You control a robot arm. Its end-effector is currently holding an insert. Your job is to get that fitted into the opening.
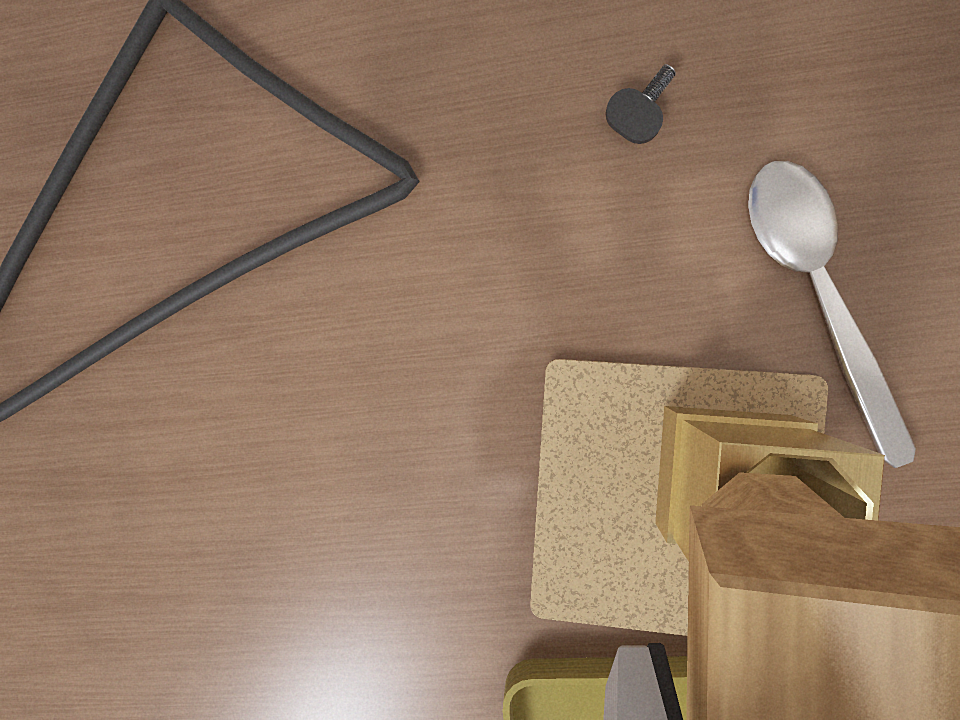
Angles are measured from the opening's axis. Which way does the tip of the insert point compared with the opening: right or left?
Right

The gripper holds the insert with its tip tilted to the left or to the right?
The tip is tilted to the right.

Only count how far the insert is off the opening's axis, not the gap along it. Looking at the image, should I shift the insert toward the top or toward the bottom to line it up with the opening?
Shift it toward the top of the image.

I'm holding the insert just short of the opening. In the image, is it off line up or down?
down

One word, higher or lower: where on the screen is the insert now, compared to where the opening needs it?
lower

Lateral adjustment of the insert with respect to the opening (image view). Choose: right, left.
Right

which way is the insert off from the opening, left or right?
left

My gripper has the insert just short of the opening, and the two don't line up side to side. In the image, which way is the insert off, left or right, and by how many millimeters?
Left, 8.9 mm
